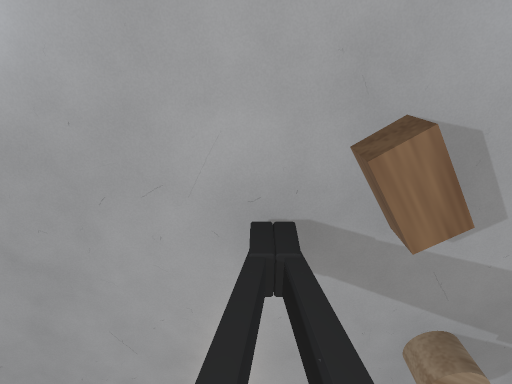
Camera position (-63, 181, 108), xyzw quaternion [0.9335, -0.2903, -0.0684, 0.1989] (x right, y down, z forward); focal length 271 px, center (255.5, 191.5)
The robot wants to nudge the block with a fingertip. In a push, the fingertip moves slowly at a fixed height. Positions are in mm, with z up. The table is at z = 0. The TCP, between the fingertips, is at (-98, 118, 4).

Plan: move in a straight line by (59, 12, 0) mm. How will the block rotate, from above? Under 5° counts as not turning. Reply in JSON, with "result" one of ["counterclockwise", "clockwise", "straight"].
{"result": "clockwise"}

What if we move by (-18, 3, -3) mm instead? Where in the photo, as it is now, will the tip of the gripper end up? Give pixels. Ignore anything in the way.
(237, 252)

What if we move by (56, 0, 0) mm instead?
(387, 177)

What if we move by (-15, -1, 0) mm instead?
(247, 258)
